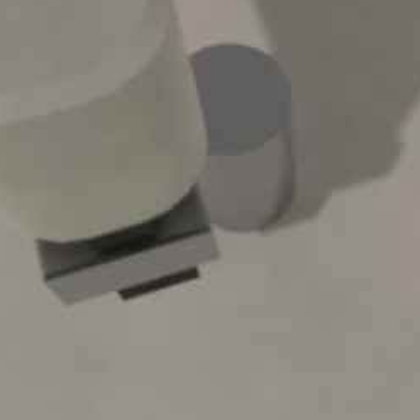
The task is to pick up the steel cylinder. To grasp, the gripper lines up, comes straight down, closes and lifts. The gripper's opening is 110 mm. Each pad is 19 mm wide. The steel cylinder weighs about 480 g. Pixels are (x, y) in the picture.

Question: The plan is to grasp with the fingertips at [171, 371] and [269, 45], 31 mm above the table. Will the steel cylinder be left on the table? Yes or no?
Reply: No
